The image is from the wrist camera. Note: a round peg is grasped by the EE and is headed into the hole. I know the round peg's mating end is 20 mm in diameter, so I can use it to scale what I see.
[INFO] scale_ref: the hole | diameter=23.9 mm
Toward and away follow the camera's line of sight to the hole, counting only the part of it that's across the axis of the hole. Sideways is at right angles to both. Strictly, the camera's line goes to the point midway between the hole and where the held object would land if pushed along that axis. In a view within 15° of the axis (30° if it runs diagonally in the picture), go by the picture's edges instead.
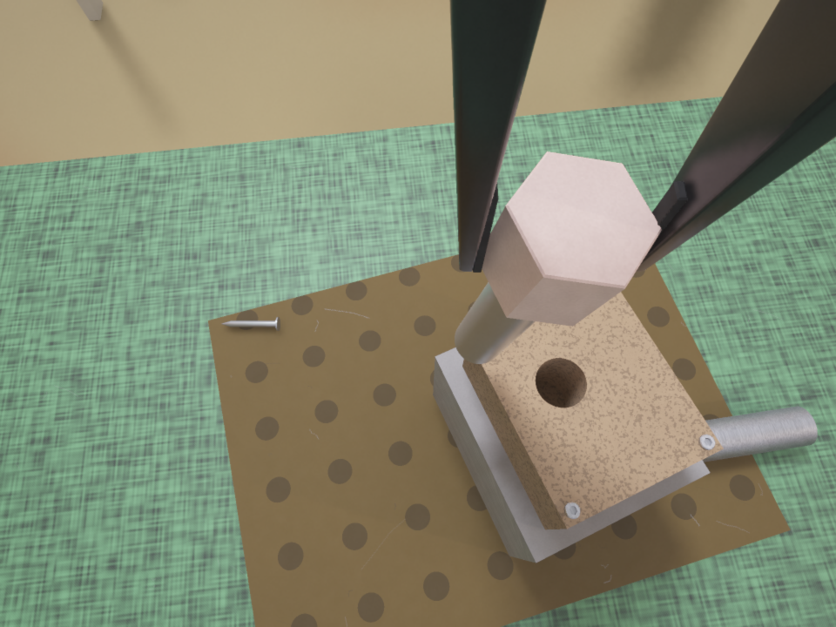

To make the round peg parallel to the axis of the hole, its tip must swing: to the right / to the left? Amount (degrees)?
9 degrees right

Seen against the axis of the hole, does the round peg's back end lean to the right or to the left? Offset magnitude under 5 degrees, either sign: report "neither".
right

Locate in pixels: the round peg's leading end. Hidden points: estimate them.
(478,340)

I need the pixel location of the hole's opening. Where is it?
(561,382)

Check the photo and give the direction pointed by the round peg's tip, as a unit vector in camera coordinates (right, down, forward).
[-0.12, 0.30, 0.95]

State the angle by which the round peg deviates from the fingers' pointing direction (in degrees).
8

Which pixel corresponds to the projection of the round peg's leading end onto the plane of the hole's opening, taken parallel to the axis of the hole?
(471,363)
